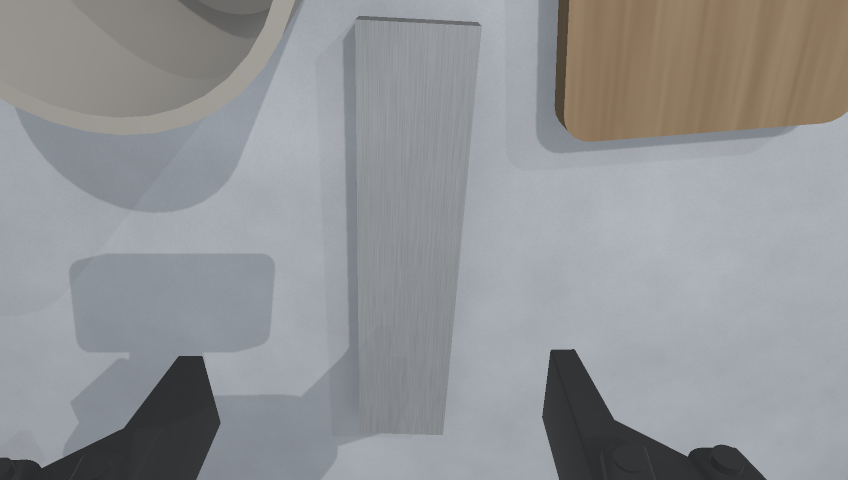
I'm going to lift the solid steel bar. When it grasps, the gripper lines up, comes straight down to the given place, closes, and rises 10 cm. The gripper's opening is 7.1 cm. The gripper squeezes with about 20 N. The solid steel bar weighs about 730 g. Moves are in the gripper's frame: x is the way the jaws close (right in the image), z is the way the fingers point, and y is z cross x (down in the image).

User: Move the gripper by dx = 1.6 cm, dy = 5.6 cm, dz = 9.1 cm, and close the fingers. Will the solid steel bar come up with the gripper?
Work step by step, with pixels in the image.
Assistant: Open fingertips: (354, 332) and (525, 329)
Their height above the table: 1.6 cm
Way in: clear.
Between the pads: nothing. They close 0.4 cm short of it.
Answer: No.

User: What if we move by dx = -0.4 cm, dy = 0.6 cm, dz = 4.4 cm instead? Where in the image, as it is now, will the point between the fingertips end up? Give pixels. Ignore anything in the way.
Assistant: (376, 294)

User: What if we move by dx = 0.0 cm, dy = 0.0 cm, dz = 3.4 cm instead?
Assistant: (387, 298)

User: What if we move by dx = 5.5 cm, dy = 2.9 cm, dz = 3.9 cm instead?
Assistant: (573, 363)

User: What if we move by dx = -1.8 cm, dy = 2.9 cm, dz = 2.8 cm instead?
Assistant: (329, 394)
